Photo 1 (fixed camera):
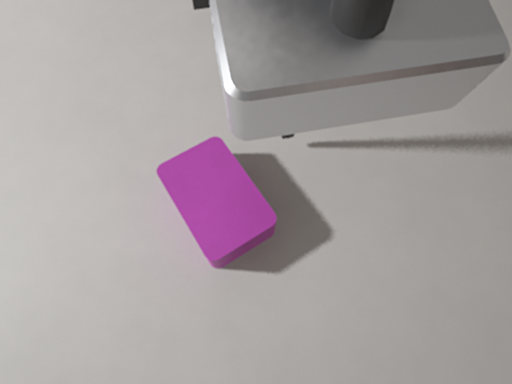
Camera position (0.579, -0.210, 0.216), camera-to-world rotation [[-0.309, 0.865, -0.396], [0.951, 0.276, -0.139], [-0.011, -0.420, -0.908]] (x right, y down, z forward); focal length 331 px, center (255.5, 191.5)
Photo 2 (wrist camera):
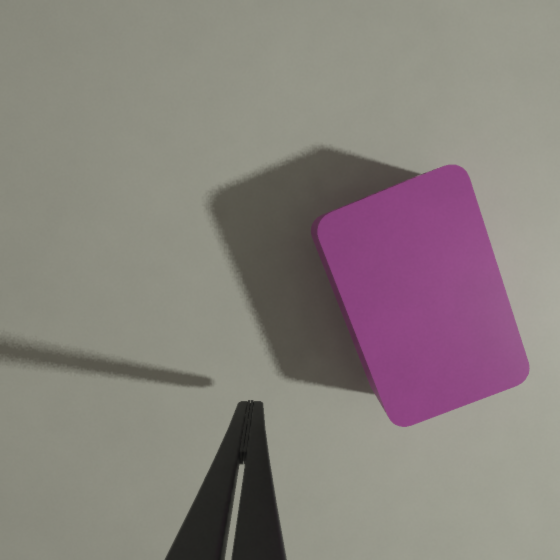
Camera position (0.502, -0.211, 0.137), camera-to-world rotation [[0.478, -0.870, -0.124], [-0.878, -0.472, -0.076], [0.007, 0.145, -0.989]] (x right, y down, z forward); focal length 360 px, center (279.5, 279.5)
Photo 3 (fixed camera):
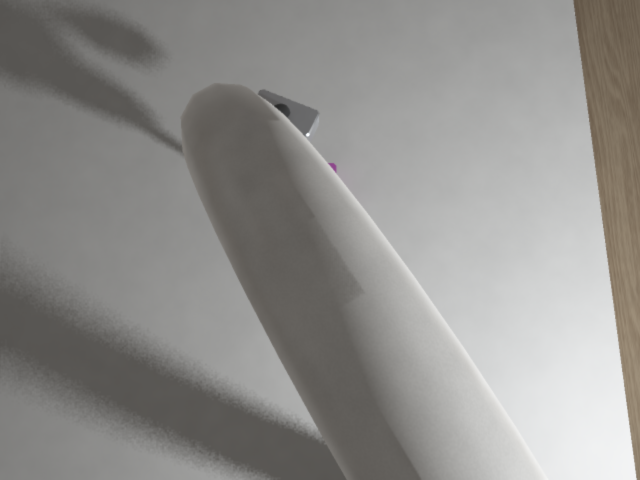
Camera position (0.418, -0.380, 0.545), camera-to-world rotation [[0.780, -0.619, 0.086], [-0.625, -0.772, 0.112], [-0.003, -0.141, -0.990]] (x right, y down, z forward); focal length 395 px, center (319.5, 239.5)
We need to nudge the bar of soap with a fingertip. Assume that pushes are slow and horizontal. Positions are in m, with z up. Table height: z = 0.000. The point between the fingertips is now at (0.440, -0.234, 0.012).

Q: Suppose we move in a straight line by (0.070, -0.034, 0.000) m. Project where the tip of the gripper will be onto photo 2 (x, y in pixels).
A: (428, 283)

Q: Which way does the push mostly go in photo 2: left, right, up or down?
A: right

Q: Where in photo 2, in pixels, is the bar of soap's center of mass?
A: (413, 296)

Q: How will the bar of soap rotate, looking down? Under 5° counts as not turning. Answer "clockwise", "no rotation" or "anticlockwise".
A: no rotation

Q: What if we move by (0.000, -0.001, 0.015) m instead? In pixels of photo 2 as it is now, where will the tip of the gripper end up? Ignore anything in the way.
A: (249, 428)

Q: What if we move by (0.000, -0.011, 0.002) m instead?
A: (276, 420)

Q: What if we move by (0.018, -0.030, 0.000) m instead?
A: (346, 401)

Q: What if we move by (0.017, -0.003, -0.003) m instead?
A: (279, 367)
